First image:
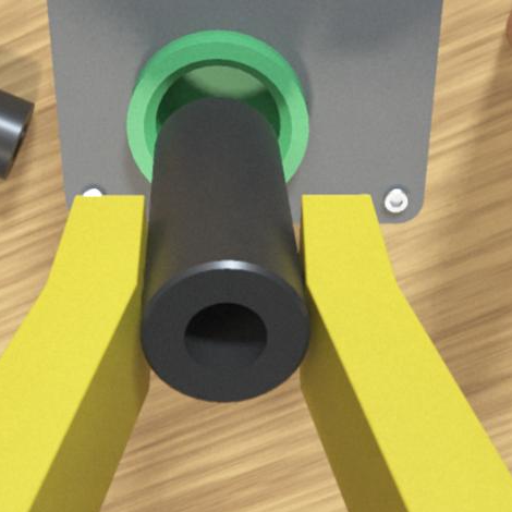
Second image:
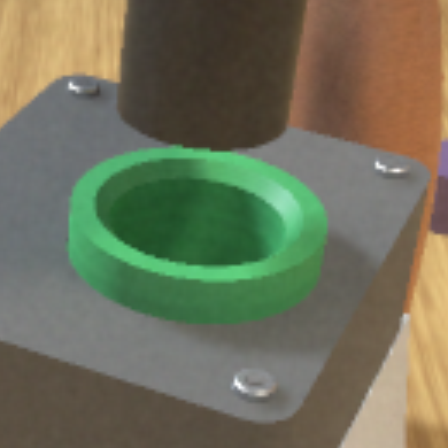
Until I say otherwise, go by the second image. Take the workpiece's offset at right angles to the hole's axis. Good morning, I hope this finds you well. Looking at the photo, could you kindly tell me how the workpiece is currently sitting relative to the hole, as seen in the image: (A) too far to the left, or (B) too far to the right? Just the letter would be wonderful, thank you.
A
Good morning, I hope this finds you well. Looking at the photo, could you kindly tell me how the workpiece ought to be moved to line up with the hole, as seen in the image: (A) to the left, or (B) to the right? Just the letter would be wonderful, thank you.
B
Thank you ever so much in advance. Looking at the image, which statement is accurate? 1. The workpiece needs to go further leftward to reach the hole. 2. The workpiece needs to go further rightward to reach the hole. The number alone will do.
2
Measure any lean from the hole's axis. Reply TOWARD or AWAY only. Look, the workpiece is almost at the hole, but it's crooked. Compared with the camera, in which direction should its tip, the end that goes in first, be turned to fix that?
AWAY
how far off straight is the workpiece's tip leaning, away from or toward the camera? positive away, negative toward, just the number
-2°
